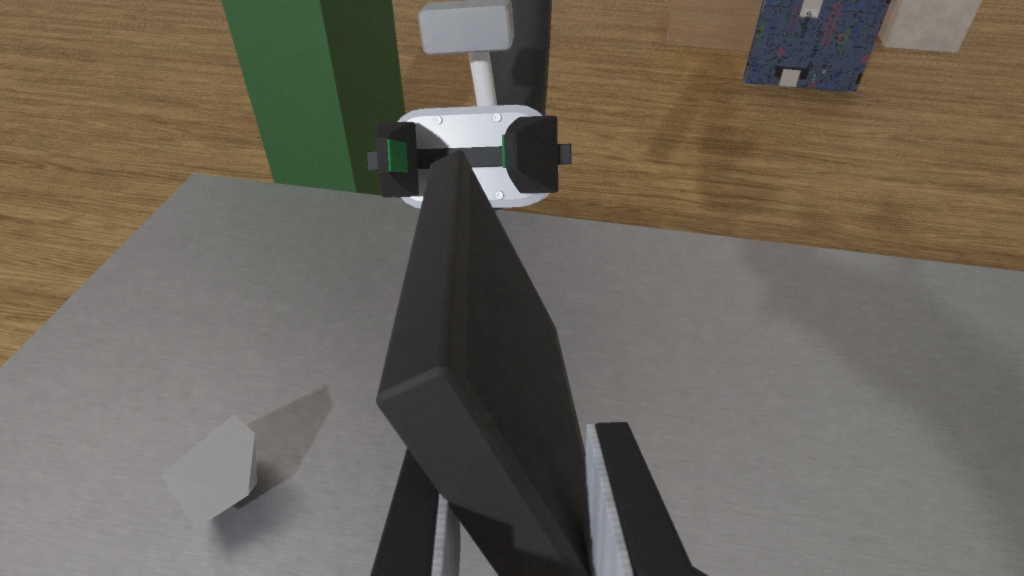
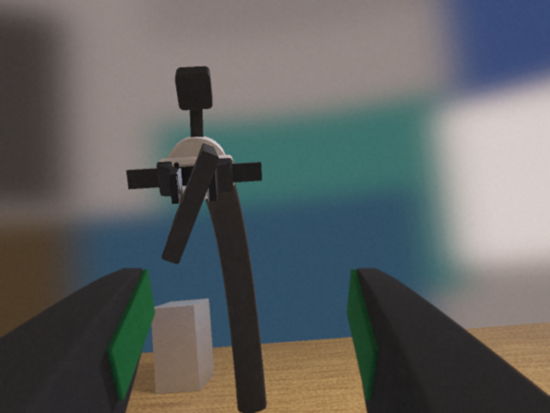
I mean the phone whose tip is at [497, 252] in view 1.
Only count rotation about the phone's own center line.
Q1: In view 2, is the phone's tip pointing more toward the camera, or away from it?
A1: toward
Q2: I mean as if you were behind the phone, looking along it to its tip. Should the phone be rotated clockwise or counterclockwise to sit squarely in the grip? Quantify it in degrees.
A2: clockwise, 25 deg
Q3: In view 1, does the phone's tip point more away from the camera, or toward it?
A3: away
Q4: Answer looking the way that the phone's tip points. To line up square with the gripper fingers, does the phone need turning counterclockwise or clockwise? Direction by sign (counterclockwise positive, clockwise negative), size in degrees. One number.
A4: -25
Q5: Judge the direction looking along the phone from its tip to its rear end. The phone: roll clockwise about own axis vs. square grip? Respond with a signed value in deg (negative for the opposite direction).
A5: 25
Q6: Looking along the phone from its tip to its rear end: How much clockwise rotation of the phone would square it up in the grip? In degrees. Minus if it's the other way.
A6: -25
